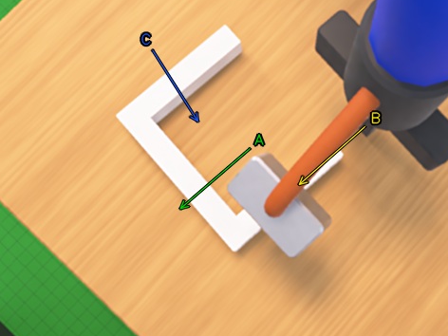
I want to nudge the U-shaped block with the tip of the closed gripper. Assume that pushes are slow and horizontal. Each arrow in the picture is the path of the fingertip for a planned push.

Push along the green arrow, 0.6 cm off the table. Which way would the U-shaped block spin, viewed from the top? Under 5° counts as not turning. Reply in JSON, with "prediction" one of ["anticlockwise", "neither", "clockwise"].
{"prediction": "clockwise"}
